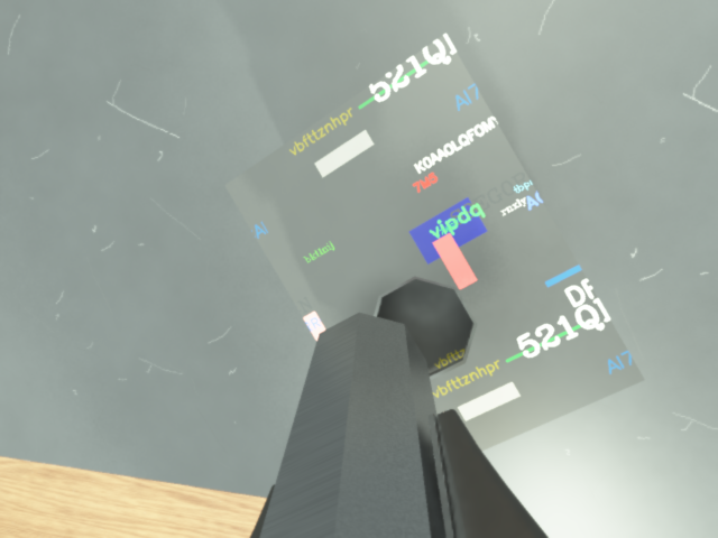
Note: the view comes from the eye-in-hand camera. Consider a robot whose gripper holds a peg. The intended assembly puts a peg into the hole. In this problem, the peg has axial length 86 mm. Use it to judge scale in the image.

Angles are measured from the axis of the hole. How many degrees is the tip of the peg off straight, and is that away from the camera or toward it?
6°, toward the camera
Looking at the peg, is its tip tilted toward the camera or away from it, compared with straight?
toward
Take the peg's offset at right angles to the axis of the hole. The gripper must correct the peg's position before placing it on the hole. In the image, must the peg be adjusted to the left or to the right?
To the right
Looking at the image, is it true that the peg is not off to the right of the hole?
Yes
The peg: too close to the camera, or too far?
Too far
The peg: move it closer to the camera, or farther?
Closer
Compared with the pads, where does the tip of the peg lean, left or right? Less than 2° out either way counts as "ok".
left
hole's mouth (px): (421, 329)
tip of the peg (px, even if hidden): (367, 365)
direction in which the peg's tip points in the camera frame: [0.04, -0.30, 0.95]
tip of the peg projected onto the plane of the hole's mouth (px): (379, 340)
